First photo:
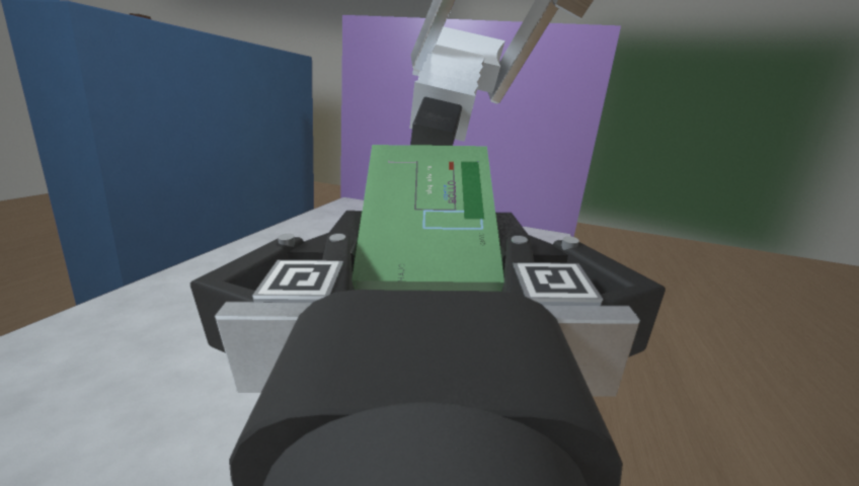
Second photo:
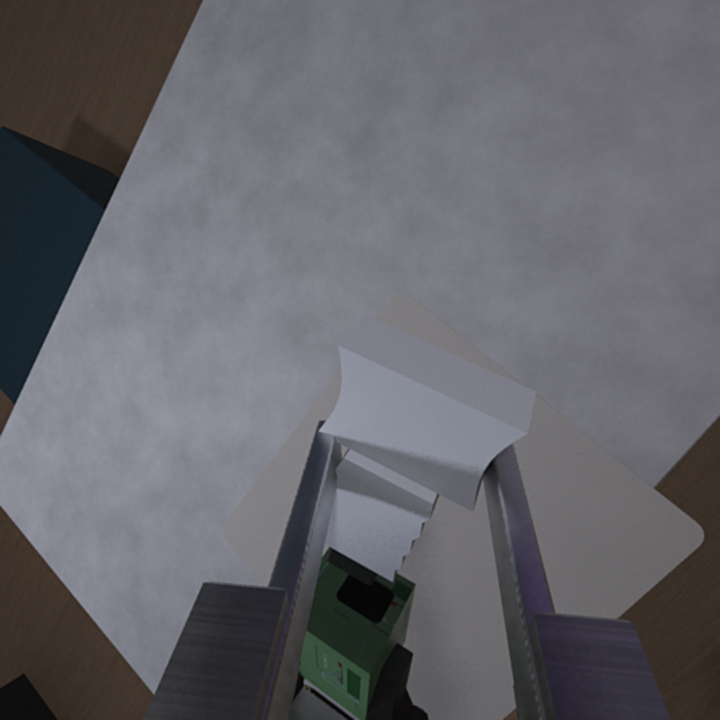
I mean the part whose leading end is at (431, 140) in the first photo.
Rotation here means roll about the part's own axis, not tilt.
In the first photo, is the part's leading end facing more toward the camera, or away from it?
Toward
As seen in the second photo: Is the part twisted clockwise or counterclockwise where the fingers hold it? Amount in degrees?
18° clockwise
